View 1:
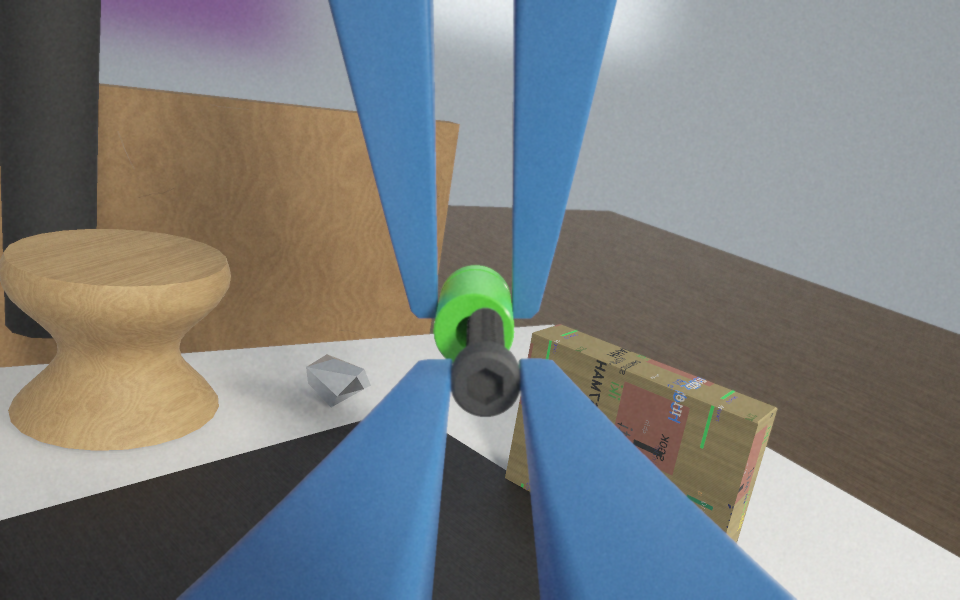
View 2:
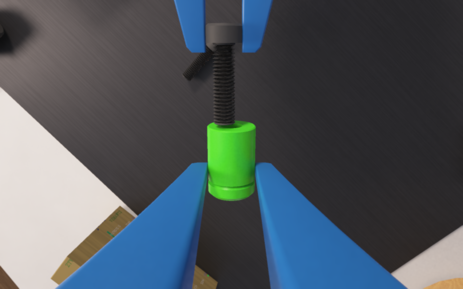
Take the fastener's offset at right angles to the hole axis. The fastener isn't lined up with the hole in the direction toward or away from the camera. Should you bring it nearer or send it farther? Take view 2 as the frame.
Farther
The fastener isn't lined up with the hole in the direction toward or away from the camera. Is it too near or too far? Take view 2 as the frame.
Too near
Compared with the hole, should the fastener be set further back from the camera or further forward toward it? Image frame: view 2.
Further back
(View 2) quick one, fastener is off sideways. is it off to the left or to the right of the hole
to the left
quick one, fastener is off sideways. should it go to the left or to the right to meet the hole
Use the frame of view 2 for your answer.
to the right
